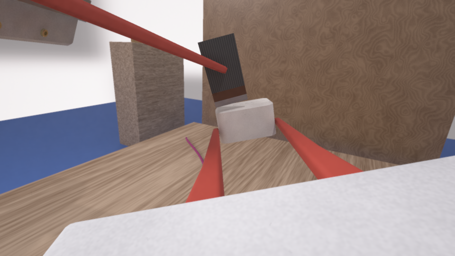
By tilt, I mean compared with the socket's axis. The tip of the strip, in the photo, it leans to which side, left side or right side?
right
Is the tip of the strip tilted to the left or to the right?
The tip is tilted to the right.
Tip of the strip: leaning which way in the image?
Right
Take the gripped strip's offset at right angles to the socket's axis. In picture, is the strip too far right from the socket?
No
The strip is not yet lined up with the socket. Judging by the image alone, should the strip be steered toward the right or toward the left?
Toward the right
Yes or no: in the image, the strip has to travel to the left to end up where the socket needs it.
No
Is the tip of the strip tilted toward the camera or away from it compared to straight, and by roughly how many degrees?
Away from the camera, 9°
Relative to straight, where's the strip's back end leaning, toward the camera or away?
It's leaning toward the camera.
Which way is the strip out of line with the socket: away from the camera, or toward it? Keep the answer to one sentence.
It is out of line toward the camera.
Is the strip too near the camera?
Yes
